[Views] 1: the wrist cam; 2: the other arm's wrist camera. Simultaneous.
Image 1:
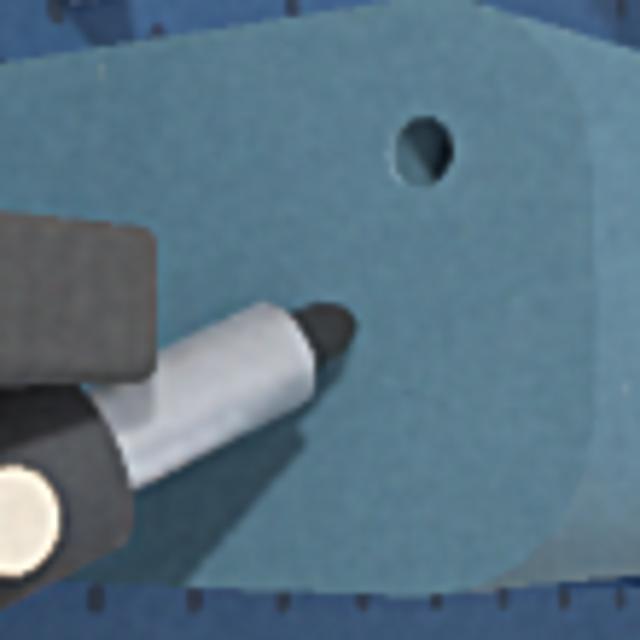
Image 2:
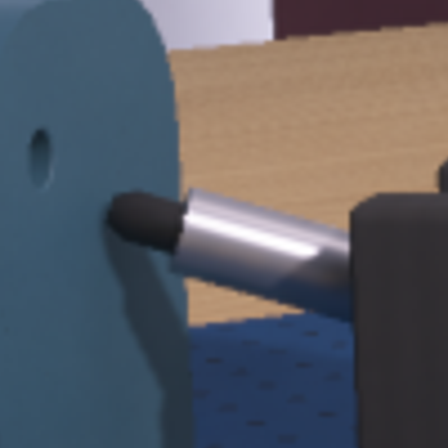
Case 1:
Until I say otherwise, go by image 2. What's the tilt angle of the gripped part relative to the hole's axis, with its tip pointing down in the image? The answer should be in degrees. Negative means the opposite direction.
-15
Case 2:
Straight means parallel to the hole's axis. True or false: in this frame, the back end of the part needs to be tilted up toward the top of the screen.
True
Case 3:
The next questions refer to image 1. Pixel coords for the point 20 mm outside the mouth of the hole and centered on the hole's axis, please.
(238, 117)
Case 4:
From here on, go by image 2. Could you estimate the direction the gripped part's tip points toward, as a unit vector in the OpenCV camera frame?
[-0.96, -0.27, -0.01]
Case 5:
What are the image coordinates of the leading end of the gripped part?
(109, 209)
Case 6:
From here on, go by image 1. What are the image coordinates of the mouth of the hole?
(420, 152)
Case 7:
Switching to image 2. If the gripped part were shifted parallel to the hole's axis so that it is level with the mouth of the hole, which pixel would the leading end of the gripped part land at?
(100, 209)
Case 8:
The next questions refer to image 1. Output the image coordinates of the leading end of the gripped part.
(344, 321)
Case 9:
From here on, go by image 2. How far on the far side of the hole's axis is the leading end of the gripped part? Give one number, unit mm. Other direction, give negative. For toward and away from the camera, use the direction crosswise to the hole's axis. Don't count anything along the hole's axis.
11
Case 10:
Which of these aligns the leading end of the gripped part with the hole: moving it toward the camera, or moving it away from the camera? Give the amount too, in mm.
11 mm toward
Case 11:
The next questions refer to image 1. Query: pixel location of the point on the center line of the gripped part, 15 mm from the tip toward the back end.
(163, 410)
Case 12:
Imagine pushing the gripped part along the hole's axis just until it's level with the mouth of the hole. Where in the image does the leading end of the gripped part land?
(350, 321)
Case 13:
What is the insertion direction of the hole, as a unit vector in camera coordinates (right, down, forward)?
[0.66, 0.03, 0.75]
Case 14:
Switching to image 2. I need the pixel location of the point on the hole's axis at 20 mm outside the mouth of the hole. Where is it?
(296, 158)
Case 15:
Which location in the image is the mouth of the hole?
(41, 159)
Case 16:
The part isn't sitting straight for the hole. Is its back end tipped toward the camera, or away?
Away
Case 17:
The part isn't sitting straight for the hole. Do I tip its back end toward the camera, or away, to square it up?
Toward
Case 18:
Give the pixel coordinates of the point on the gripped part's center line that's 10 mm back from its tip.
(231, 244)
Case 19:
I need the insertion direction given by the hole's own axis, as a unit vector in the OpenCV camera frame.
[-0.92, 0.05, 0.40]
